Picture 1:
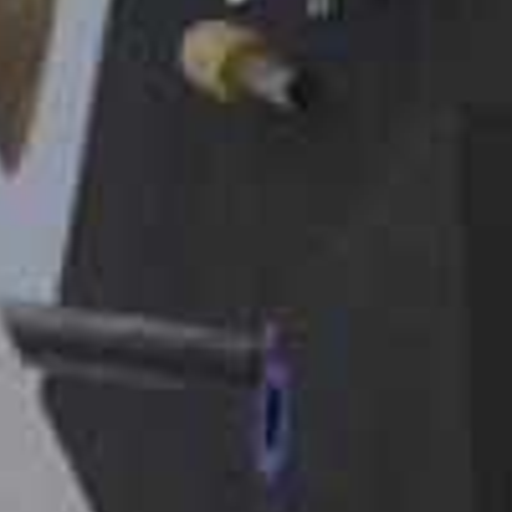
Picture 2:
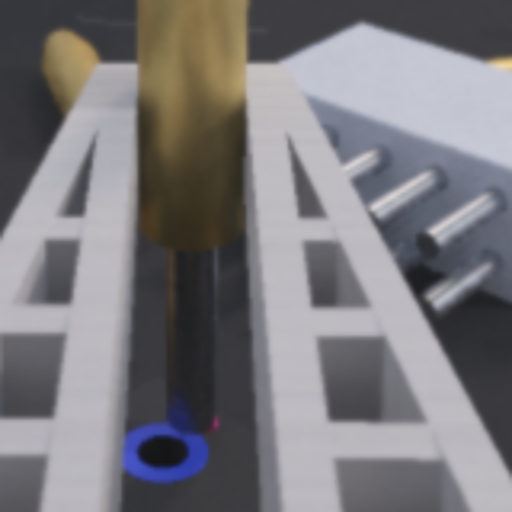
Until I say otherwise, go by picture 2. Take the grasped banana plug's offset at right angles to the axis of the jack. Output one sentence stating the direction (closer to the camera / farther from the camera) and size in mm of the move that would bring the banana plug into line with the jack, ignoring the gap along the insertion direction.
Move it 1.8 mm closer to the camera.
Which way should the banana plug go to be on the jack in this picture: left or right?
left
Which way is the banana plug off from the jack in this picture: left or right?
right
